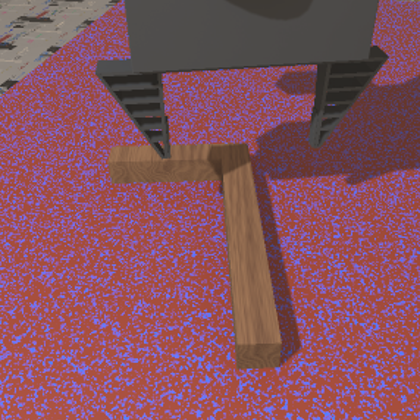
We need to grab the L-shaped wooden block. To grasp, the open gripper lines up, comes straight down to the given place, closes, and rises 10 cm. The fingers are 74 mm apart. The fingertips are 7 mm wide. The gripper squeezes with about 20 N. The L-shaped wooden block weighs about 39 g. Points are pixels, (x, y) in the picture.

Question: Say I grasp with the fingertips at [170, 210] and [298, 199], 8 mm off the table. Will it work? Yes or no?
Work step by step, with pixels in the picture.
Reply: Way in: clear.
The fingers overlap it by 9 mm from their tips.
Width at the pads: 17 mm
Once gripped, the pads press on it head-on.
Weight: about 39 g
Center of mass: [215, 206], 15 mm horizontally from the middle of where it's gripped
The pads can hold that.
Answer: Yes
